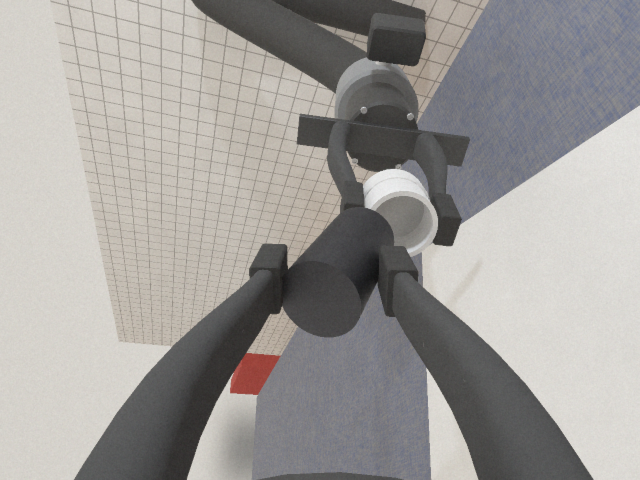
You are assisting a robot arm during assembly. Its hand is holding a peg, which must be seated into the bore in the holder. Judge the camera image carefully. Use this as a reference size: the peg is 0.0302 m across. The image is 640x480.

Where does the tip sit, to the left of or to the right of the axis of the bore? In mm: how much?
20 mm left

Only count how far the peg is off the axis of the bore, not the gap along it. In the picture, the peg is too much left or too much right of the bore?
Too much left

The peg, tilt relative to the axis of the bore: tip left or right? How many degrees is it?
18° right

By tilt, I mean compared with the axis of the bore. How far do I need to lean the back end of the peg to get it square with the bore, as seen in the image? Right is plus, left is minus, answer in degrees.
18°

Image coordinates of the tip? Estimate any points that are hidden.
(361, 238)

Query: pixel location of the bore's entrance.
(401, 225)

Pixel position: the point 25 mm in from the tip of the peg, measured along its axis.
(345, 261)

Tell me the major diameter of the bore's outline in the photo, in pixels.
63

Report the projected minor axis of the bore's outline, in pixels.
57

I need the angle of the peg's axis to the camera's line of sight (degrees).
27

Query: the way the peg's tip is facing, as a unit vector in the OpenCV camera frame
[0.34, -0.38, 0.86]

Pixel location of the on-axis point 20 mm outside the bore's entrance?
(407, 241)

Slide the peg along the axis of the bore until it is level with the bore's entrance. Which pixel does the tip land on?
(359, 225)
